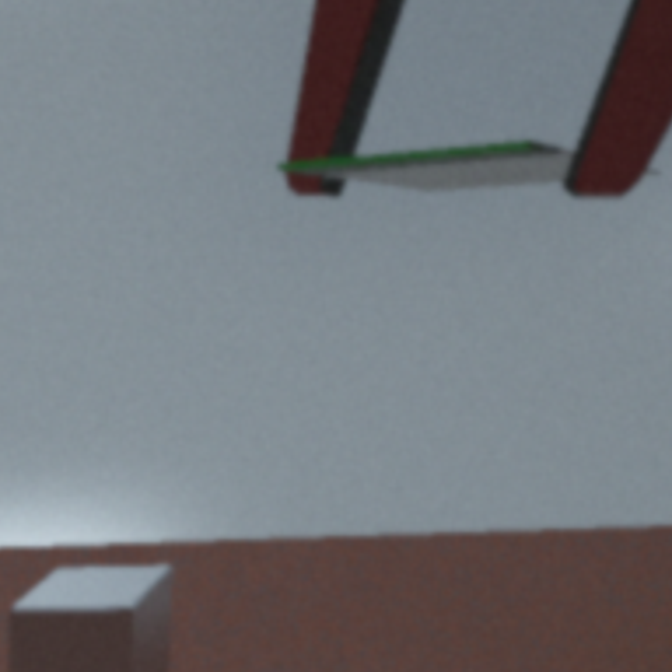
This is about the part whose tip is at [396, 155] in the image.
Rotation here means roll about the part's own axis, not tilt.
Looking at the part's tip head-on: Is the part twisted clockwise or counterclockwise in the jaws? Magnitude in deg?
Counterclockwise, 4°
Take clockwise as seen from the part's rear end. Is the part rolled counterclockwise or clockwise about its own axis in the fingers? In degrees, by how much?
Clockwise, 4°
